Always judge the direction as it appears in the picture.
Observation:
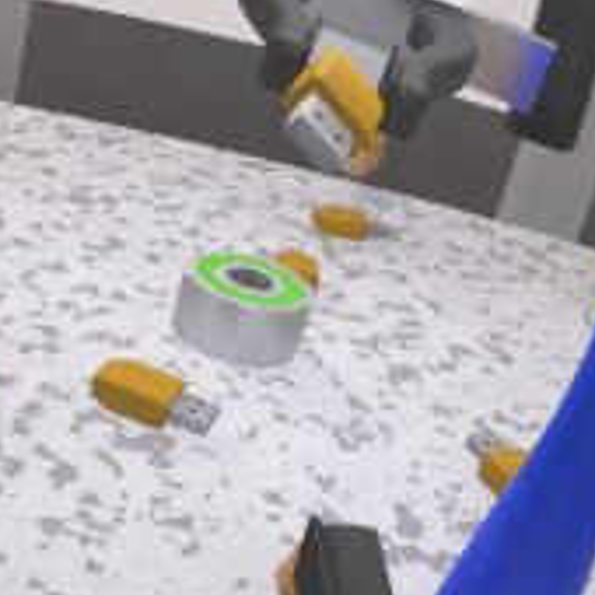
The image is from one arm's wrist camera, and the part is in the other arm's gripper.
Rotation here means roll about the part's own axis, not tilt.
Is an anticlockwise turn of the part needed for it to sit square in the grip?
yes
